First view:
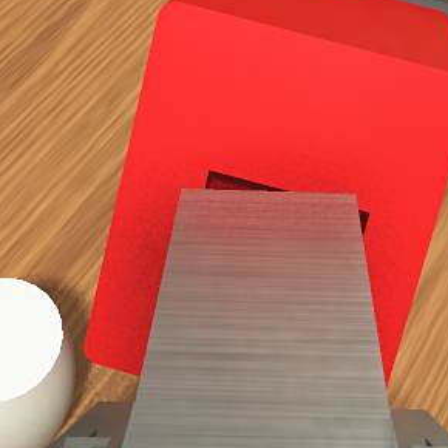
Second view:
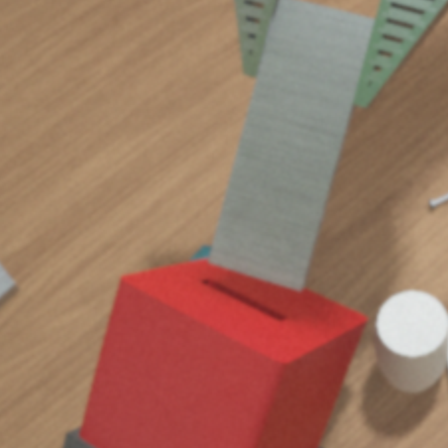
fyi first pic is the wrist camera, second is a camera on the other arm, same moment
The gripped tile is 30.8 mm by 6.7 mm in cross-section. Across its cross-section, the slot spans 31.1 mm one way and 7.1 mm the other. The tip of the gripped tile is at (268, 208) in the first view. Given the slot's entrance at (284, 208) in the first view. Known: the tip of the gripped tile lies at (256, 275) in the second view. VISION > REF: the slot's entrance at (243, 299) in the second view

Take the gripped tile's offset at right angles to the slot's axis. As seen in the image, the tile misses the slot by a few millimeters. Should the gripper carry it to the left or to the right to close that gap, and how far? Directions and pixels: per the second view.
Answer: To the left, 1.4 mm
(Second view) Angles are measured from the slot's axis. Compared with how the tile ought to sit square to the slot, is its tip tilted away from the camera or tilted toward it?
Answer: Toward it
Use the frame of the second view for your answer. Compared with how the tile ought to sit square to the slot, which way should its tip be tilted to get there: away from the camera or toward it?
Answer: Away from the camera
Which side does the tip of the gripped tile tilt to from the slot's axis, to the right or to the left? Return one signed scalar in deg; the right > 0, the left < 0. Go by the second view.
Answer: 4.5
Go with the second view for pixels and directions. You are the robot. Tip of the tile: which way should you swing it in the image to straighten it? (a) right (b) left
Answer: b
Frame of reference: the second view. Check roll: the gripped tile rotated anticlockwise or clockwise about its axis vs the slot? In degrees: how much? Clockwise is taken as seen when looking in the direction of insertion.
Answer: Anticlockwise, 11.8°
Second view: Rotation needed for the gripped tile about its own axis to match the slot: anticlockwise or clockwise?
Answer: Clockwise
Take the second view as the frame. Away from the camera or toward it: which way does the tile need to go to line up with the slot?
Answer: away
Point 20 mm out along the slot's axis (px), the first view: (274, 255)
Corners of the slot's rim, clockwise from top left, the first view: (209, 170), (370, 212), (360, 246), (200, 204)
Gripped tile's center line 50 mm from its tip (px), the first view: (262, 385)
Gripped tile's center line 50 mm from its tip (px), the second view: (297, 120)
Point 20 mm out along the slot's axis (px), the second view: (263, 242)
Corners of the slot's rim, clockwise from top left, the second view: (198, 281), (209, 278), (289, 317), (280, 321)
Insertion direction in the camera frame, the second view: [-0.35, 0.92, 0.19]
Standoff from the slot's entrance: 10.2 mm
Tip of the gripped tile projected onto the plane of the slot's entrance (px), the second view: (246, 305)
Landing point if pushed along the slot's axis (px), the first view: (273, 186)
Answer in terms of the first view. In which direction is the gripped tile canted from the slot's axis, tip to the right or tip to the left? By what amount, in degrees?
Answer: Left, 5.9°
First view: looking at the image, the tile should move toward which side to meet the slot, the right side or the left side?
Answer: the right side
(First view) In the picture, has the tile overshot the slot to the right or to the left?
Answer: It has overshot to the left.
